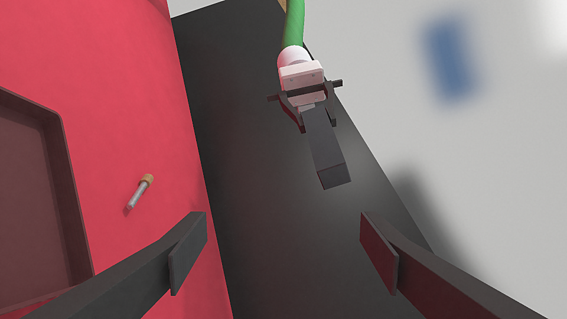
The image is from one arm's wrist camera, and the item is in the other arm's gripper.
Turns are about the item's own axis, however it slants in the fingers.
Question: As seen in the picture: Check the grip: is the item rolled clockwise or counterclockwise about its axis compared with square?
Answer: counterclockwise
